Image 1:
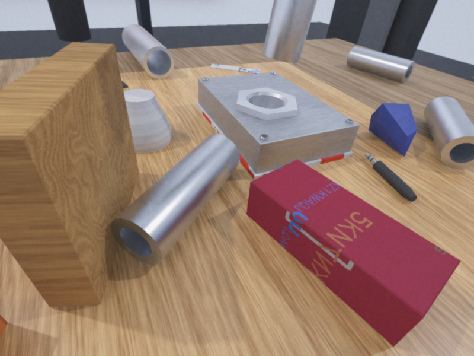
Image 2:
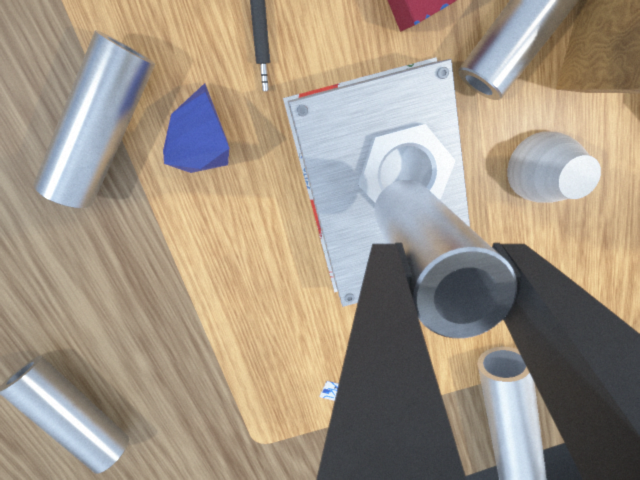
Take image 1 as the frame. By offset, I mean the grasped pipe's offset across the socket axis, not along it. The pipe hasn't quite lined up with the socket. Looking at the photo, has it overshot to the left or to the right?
It has overshot to the right.
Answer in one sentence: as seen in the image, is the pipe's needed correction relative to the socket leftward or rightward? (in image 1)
Its needed correction is leftward.
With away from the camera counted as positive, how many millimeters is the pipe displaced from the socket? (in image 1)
13.8 mm
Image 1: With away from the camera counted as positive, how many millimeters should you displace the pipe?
-13.8 mm
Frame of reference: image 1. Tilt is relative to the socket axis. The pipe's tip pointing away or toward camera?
toward
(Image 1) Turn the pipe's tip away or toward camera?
away
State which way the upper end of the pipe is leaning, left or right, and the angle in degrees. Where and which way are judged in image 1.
Right, 6 degrees
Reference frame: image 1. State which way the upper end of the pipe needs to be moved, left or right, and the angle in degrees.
Left, 6 degrees
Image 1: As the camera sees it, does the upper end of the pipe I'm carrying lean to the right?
Yes
